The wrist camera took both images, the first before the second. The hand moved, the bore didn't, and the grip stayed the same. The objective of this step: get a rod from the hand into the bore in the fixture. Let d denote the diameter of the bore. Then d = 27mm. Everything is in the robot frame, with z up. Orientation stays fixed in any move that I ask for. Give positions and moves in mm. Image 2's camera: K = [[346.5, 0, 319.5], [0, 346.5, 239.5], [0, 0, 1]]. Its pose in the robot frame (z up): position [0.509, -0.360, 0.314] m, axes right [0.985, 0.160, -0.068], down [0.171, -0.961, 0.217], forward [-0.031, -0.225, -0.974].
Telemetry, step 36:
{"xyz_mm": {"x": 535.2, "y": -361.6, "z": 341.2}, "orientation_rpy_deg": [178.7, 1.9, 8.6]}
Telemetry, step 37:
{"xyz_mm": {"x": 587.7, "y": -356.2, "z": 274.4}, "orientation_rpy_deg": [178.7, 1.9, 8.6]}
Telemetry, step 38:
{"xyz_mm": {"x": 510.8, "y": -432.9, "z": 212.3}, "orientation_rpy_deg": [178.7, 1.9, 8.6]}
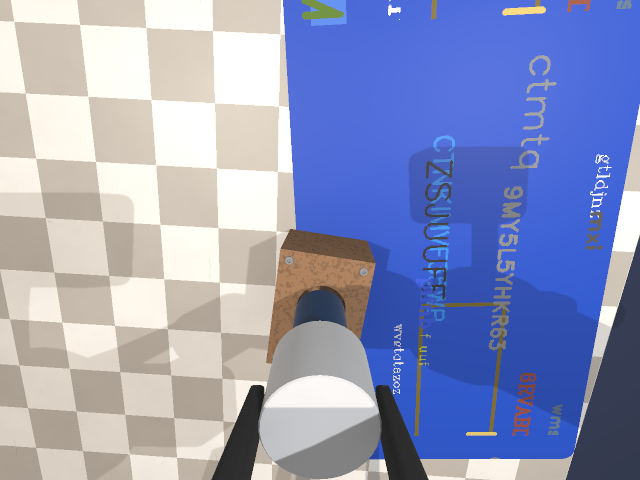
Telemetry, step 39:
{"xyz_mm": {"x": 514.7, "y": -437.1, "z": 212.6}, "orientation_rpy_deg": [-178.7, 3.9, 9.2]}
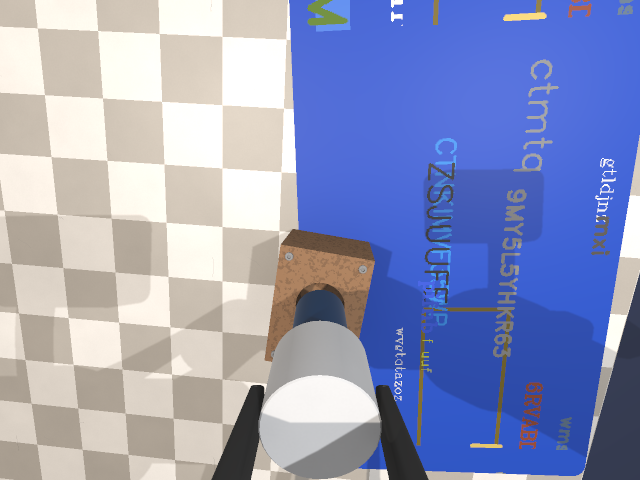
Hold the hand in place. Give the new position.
{"x": 514.7, "y": -437.1, "z": 212.6}
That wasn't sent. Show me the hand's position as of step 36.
{"x": 535.2, "y": -361.6, "z": 341.2}
